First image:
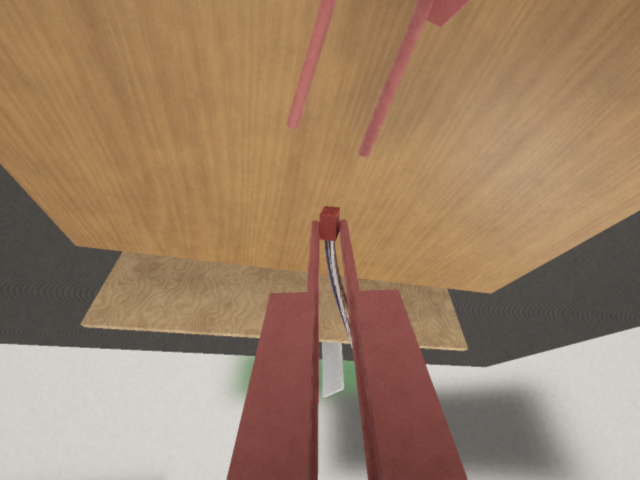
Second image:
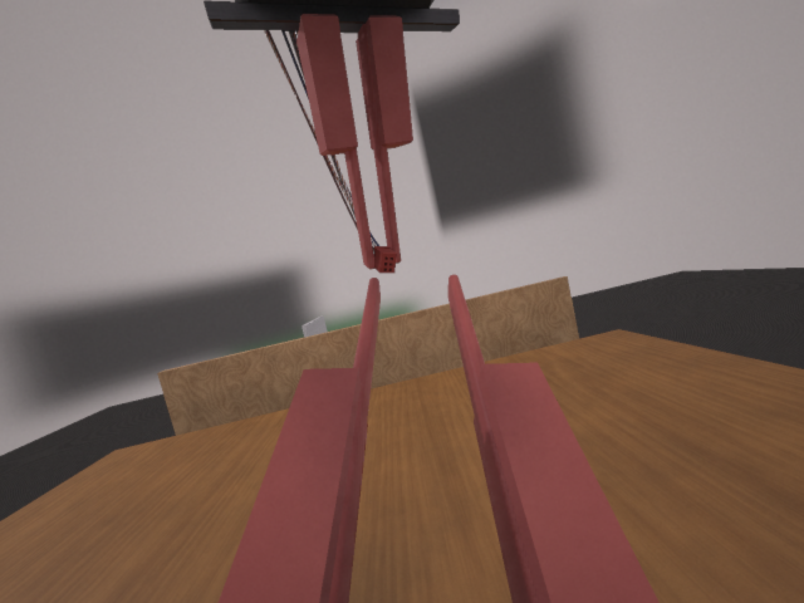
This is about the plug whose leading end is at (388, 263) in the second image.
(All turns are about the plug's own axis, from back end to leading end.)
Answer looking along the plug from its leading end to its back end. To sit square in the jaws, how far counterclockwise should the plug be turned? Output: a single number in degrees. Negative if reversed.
13.8
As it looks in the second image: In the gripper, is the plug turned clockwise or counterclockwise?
Clockwise
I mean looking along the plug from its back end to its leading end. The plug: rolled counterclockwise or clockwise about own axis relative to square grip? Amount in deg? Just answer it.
13.8° counterclockwise
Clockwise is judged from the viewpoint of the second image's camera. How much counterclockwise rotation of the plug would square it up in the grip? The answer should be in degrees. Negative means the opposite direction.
13.8
